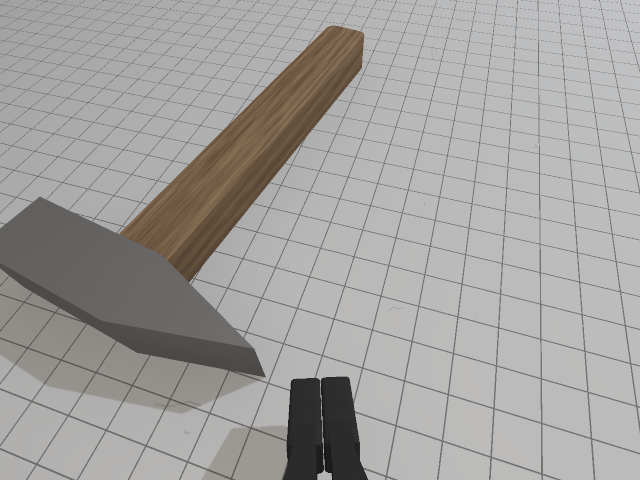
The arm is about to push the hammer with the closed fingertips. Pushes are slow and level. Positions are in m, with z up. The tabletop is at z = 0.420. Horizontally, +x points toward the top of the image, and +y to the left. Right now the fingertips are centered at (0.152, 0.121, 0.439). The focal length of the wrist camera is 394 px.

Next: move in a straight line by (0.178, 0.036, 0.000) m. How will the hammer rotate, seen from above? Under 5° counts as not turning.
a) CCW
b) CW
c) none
a
